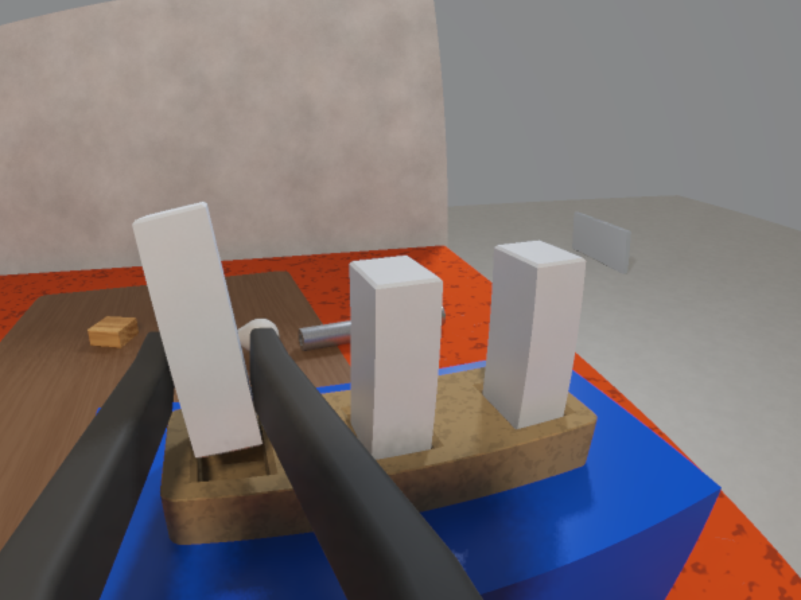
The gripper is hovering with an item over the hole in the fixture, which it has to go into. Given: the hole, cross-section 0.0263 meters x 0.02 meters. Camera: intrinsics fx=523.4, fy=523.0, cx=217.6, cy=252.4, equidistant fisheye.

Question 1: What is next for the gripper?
Swing the item's top 7.6° right and 6.7° towards the camera, pivoting on its tip. Then guide it straight in.

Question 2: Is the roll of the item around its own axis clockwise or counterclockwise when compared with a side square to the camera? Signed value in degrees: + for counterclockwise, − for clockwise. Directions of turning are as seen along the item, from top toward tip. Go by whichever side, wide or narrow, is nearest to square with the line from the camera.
-5.1

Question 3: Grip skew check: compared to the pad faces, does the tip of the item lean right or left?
right

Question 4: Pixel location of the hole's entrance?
(231, 447)

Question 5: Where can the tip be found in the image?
(228, 433)

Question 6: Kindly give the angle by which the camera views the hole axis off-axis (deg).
55.0°

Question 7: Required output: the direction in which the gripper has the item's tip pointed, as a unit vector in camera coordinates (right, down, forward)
[0.23, 0.97, 0.12]

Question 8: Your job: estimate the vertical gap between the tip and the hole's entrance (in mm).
5 mm

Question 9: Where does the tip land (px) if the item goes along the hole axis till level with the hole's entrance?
(229, 447)
